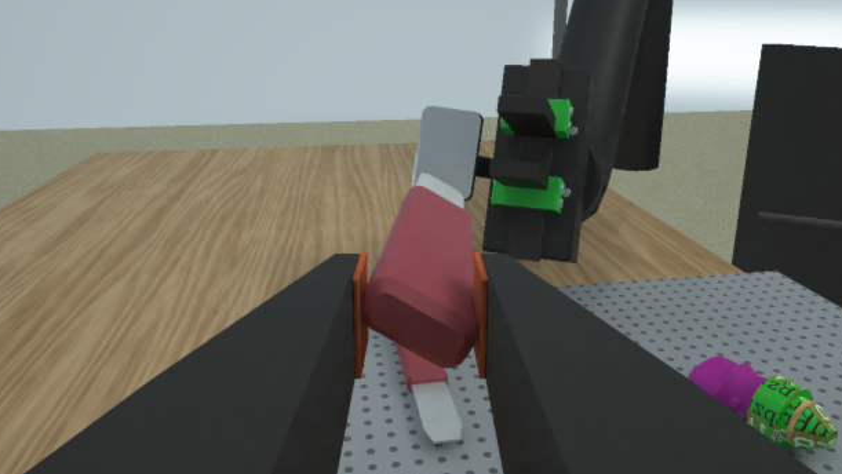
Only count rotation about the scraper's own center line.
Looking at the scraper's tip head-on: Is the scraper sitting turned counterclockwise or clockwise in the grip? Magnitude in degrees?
30° counterclockwise
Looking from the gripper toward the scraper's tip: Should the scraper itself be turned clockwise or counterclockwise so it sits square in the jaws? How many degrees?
30° counterclockwise
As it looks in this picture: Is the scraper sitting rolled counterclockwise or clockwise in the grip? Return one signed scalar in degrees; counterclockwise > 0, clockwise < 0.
-30
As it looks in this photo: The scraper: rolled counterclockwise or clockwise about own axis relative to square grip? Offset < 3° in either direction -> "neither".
clockwise
